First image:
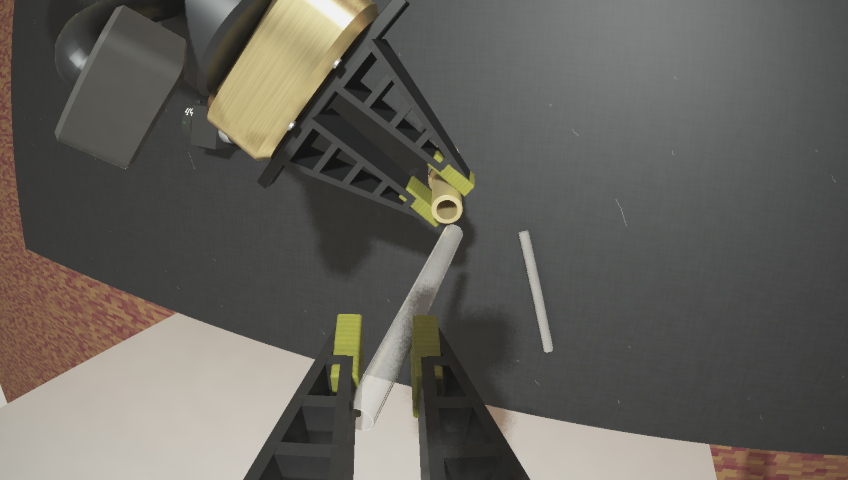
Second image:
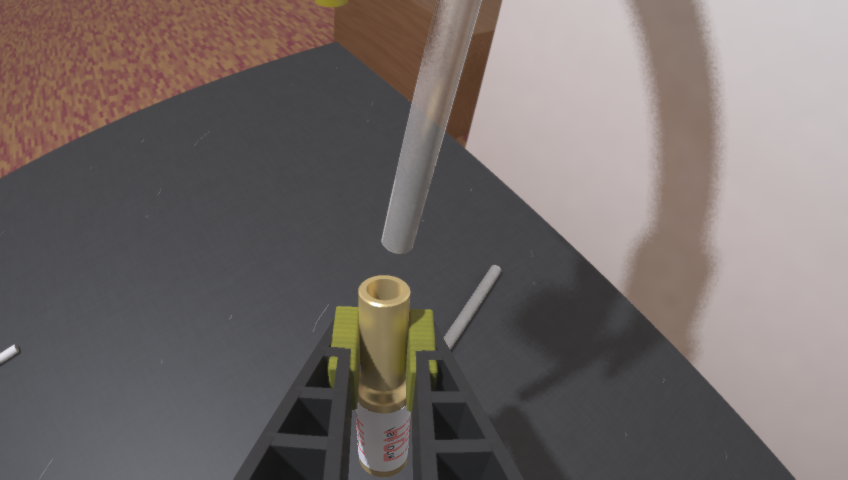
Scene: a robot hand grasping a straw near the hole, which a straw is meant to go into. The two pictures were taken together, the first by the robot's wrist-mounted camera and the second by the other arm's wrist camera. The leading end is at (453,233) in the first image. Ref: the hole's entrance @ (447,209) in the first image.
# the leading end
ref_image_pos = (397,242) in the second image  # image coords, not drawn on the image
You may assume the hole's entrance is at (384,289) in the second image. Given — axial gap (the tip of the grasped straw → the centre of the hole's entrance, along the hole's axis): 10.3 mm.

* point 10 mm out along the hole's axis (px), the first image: (447,220)
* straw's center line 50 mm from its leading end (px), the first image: (418,301)
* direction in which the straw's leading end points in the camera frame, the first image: [0.27, -0.44, 0.86]
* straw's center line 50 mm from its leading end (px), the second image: (445,51)
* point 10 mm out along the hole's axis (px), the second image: (384,255)
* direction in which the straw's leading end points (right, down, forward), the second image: [-0.22, 0.73, 0.64]
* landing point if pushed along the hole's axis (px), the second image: (396,276)
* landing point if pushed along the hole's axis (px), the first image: (452,222)
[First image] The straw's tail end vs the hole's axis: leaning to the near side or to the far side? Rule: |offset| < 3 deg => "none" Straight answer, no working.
none
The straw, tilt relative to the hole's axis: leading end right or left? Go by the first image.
right
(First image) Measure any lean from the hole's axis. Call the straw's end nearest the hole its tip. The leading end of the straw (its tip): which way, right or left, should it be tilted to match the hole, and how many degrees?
Left, 14°
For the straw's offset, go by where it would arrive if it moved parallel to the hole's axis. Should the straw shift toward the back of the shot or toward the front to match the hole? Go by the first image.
Toward the front
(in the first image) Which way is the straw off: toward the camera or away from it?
Away from the camera, 6.0 mm.
